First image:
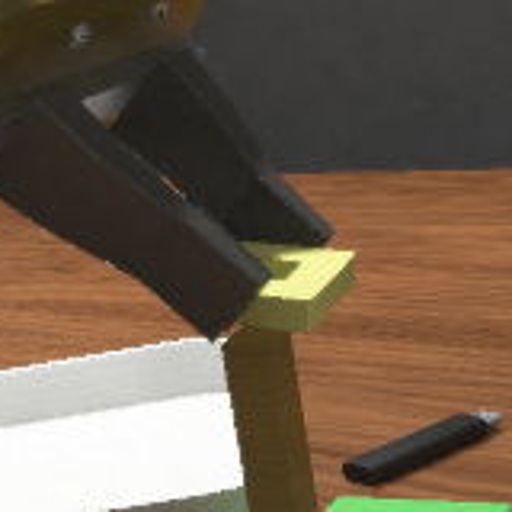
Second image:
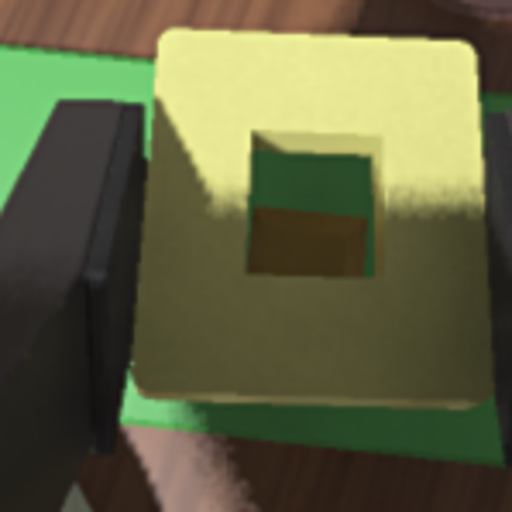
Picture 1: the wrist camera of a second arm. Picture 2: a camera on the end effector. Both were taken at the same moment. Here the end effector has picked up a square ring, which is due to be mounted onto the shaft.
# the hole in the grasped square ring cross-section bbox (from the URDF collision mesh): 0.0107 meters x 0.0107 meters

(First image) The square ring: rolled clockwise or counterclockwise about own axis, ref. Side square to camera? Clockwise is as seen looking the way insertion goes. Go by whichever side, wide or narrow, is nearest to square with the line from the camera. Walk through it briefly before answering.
Across its leading end, its midline runs from (205, 293) to (334, 308)
Square to the camera, that would run from (199, 302) to (338, 298)
So it's rolled about 22° clockwise
Answer: clockwise
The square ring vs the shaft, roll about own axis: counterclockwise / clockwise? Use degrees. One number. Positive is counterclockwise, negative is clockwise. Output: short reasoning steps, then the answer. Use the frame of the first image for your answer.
Across its leading end, its midline runs from (205, 293) to (334, 308)
Matched to the shaft, that would run from (207, 291) to (333, 309)
So it's rolled about 4° counterclockwise
Answer: 4
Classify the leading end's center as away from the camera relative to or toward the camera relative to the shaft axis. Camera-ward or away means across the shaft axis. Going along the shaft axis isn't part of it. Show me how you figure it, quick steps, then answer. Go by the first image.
Leading end at (268, 300), shaft at (253, 329)
Gap along the axis ≈ 5.7 mm
Pushed straight on, it lands at (273, 328)
Its miss has a component of 2.6 px toward the camera
Scale that way ≈ 1.27 px/mm
Offset = 2.6 / 1.27 = 2.0 mm
Answer: toward
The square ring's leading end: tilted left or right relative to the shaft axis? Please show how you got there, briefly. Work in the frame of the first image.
Leading end at (268, 300)
10 mm back along its center line: (267, 251)
If it were straight, that would be at (260, 250)
The difference has a component of 6.2 px right
At about 5.23 px/mm, that's 6.2 / 5.23 = 1.2 mm
Its back end leans asin(1.2 / 10) = 7° that way, so its leading end points left
Answer: left
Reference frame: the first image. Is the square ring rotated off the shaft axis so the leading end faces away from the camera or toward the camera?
away
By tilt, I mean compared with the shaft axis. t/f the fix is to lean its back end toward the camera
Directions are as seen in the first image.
false
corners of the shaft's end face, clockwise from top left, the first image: (230, 334), (246, 324), (277, 323), (261, 333)
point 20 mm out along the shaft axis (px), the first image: (237, 229)
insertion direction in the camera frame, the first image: [0.18, 0.97, 0.18]
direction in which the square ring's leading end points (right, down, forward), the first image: [0.07, 0.94, 0.33]
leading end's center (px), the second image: (309, 219)
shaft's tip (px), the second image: (304, 275)
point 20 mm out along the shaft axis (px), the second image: (303, 278)
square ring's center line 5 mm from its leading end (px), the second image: (314, 206)
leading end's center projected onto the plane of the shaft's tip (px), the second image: (309, 221)
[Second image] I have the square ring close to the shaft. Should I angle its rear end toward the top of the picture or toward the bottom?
Bottom
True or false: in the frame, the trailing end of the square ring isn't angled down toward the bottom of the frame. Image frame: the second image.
True
